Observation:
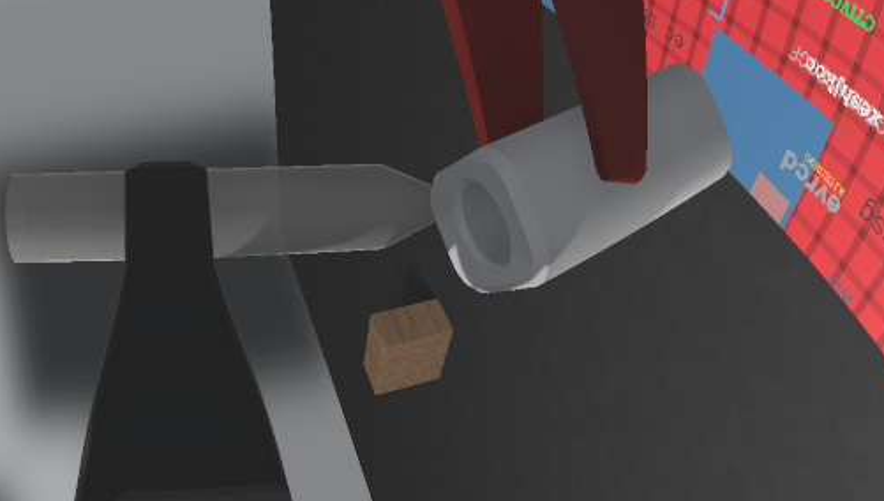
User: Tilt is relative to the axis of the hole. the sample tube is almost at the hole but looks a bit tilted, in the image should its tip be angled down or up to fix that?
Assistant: its tip should be angled up.
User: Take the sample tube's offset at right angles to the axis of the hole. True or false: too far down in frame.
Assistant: False
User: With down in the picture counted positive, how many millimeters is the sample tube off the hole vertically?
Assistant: -6.3 mm
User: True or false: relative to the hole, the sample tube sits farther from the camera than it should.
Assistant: True
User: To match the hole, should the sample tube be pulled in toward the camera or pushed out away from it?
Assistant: Pulled in
